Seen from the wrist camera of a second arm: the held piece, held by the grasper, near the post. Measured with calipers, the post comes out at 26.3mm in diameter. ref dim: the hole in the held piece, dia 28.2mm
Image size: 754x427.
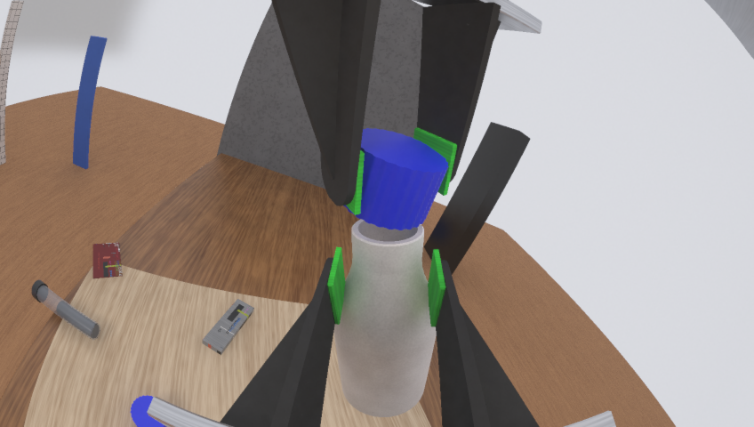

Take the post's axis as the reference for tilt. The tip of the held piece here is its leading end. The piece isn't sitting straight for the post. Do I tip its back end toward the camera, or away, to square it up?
Away
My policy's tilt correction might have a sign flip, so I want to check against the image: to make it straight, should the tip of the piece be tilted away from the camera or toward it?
The tip should be tilted toward the camera.
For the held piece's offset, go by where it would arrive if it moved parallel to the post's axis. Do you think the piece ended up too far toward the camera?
No
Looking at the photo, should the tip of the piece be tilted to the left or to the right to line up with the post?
To the right.
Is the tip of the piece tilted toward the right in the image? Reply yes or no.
no
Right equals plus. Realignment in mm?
2 mm
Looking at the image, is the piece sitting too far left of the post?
Yes
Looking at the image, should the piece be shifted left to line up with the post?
No
